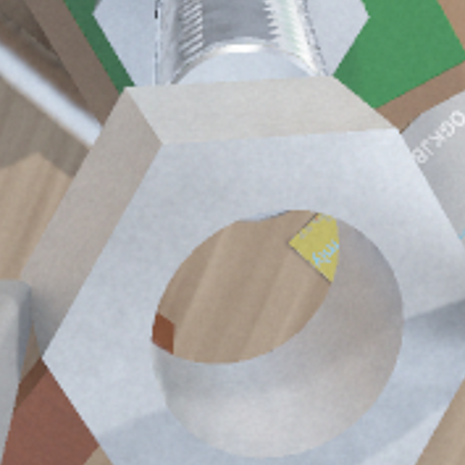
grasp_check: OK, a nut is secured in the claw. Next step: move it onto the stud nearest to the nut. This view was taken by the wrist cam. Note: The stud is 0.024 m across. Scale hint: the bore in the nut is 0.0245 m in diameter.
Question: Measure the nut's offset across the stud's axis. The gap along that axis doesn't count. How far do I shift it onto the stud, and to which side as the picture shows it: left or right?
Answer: 3.4 mm to the right
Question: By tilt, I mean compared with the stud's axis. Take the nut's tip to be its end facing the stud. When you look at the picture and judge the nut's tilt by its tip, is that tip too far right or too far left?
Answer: The tip is too far left.
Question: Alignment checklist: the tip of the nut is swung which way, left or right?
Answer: left
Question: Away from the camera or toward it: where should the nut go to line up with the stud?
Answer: Toward it
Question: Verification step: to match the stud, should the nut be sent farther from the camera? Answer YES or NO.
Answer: NO
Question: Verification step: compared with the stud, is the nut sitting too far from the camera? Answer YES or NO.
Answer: YES
